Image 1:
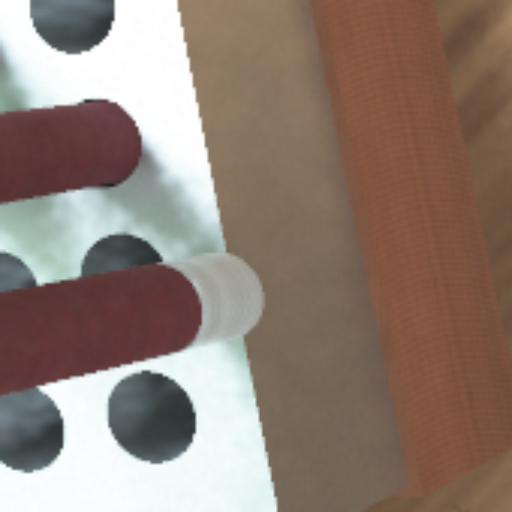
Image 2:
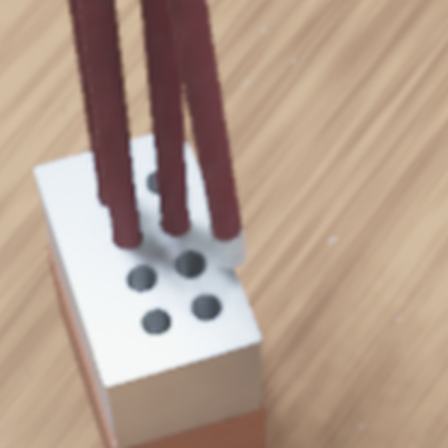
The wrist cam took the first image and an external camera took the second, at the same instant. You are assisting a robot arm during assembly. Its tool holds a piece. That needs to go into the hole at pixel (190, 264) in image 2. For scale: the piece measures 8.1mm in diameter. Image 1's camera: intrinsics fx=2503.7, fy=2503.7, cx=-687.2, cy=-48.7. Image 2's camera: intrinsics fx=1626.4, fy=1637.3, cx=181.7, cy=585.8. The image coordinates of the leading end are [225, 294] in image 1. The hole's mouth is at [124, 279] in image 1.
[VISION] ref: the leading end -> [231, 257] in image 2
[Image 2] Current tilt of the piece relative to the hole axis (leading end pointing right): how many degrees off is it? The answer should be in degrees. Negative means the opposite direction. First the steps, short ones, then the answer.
Leading end at [231, 257]
50 mm back along its center line: [210, 136]
If it were straight, that would be at [228, 134]
The difference has a component of 18.2 px left
At about 4.44 px/mm, that's 18.2 / 4.44 = 4.1 mm
Its tail end leans asin(4.1 / 50) = 5° that way, so its leading end points right
So: +5
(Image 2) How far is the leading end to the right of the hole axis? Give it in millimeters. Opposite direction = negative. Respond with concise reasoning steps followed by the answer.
Leading end at [231, 257], hole at [190, 264]
Gap along the axis ≈ 1.9 mm
Pushed straight in, it lands at [231, 261]
Its miss has a component of 41.0 px right
Scale that way ≈ 3.92 px/mm
Offset = 41.0 / 3.92 = 10.5 mm
So: +10.5
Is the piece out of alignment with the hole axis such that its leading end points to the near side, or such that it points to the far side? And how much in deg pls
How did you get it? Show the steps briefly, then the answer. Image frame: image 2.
Leading end at [231, 257]
50 mm back along its center line: [210, 136]
If it were straight, that would be at [228, 134]
The difference has a component of 0.4 px to the near side
At about 3.71 px/mm, that's 0.4 / 3.71 = 0.1 mm
Its tail end leans asin(0.1 / 50) = 0° that way
So: 0°
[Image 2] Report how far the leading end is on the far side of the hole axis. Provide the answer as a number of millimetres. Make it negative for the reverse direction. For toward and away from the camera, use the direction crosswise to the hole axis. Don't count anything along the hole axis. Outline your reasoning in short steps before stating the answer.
Image 2: leading end at [231, 257], hole at [190, 264]
Image 1: leading end at [225, 294], hole at [124, 279]
Let g be the gap along the axis, d the offset away from image 2's camera, and s the offset to the right in image 2
s ≈ 10.5 mm
In image 2 it looks 1.1 mm out along the axis: 0.54 g + 0.84 d - 0.02 s = 1.1
In image 1 it looks -8.2 mm out along the axis: 0.4 g - 0.35 d - 0.85 s = -8.2
Solving: g = 2.0 mm, d = 0.3 mm
So: +0.3
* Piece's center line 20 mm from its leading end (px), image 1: [122, 317]
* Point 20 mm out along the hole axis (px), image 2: [187, 219]
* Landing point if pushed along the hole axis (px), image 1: [233, 292]
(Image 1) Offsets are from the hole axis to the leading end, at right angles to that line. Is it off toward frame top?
No
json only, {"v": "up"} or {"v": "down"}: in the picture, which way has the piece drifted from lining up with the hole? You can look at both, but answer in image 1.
{"v": "down"}
